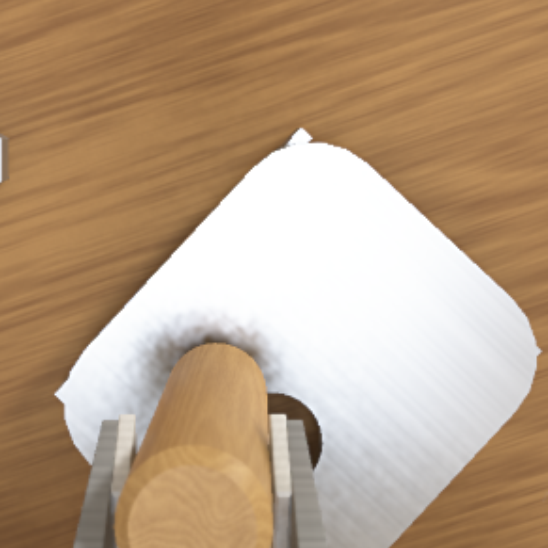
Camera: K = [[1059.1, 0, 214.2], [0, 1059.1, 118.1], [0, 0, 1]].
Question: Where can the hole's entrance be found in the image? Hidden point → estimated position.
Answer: [272, 442]
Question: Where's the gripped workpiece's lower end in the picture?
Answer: [216, 391]
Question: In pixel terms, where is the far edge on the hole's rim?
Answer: [276, 491]
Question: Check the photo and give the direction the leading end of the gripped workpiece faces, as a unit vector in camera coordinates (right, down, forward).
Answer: [0.04, 0.05, 1.00]
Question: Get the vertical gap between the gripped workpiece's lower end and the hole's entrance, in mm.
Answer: 3.4 mm
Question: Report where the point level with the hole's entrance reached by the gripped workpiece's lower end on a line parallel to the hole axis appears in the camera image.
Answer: [217, 387]
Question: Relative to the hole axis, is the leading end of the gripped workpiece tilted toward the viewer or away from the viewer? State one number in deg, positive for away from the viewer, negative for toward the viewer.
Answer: +3
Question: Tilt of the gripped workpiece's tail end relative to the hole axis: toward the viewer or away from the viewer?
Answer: toward
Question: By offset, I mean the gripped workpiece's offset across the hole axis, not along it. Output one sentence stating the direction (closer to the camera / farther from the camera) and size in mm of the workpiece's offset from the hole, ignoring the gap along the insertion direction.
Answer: The workpiece is 12.2 mm closer to the camera.
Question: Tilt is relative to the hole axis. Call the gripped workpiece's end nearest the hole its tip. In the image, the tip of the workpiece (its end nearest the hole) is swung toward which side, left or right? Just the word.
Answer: right
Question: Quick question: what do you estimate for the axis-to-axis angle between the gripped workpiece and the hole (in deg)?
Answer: 3°
